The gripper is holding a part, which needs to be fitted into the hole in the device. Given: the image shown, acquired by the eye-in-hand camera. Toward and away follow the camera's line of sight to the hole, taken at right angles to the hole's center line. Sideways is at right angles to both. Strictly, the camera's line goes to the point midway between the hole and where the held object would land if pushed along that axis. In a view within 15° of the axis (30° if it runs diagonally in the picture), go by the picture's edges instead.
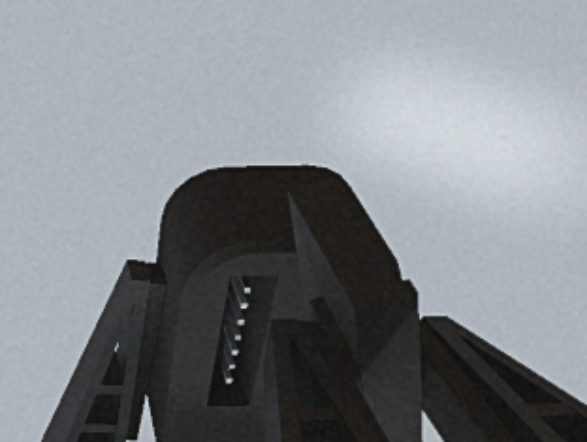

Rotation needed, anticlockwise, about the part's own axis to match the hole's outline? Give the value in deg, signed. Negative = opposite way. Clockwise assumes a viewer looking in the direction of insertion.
-18
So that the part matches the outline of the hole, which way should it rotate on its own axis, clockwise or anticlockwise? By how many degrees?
Clockwise, 18°
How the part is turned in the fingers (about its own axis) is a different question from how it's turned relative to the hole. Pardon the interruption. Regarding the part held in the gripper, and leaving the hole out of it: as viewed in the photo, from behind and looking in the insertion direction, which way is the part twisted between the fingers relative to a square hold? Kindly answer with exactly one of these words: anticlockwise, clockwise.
anticlockwise
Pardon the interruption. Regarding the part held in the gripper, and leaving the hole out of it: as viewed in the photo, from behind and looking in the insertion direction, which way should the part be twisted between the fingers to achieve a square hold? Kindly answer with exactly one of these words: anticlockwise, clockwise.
clockwise
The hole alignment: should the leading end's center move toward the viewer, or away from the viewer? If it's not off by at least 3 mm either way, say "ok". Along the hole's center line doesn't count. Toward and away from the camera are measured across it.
Away
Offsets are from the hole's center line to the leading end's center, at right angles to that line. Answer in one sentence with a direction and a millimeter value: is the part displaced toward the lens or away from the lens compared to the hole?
It is displaced 8.8 mm toward the lens.
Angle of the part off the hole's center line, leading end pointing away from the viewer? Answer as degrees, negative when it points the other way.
-1
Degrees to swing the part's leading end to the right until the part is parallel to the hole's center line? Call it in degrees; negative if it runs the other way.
+1
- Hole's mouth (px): [240, 345]
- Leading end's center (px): [319, 256]
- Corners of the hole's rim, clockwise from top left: [230, 276], [279, 275], [249, 405], [206, 406]
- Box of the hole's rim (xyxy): [206, 275, 279, 406]
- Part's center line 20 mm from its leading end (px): [384, 373]
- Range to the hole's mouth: 11.1 cm
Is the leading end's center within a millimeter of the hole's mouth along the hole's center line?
Yes
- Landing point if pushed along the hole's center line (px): [318, 254]
